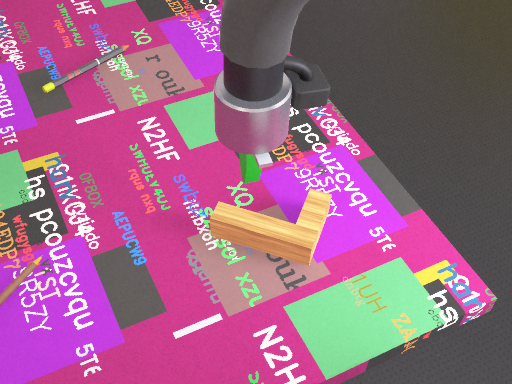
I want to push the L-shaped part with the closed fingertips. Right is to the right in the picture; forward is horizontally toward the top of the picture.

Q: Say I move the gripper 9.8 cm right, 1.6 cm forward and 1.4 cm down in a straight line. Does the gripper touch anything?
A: No.
